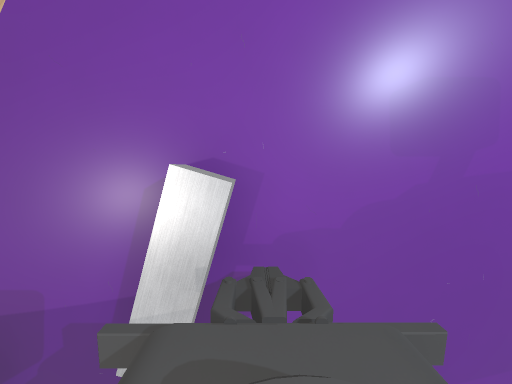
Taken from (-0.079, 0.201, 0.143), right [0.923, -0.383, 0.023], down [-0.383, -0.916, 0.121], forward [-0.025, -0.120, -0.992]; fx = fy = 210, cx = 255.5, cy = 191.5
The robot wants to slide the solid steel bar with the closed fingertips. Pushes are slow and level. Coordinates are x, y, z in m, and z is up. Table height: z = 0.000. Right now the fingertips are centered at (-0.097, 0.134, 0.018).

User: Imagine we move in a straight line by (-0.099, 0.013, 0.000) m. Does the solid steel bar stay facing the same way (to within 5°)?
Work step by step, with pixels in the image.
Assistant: The push goes from (265, 276) to (114, 316).
In the image, it goes mostly left.
The center of mass is at (179, 271).
The push's line passes below the center of mass.
Pushing left, below the center of mass, turns it clockwise.
Answer: No

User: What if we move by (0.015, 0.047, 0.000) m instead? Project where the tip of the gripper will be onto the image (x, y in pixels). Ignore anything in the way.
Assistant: (259, 199)
